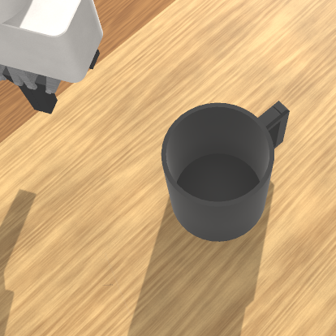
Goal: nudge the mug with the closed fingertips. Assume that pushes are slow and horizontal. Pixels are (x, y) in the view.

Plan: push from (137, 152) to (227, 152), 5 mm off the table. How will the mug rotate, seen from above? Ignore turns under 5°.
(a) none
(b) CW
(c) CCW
b

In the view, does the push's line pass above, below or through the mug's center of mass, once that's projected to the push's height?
Above it

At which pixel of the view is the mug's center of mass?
(223, 174)

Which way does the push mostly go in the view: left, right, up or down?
right
